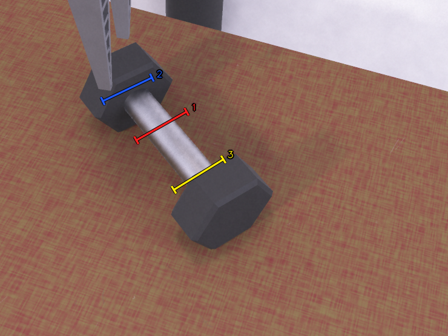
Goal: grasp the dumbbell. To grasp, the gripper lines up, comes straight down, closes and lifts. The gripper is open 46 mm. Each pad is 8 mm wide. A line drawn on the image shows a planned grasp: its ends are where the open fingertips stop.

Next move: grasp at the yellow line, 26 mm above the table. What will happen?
It swings in the fingers, since they grip too far from its center of mass.
